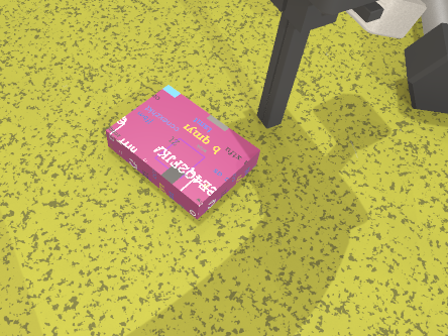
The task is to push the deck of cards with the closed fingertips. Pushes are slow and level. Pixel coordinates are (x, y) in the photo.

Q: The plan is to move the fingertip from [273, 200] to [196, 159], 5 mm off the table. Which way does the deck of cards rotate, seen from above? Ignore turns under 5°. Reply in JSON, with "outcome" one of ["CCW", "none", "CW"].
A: {"outcome": "none"}
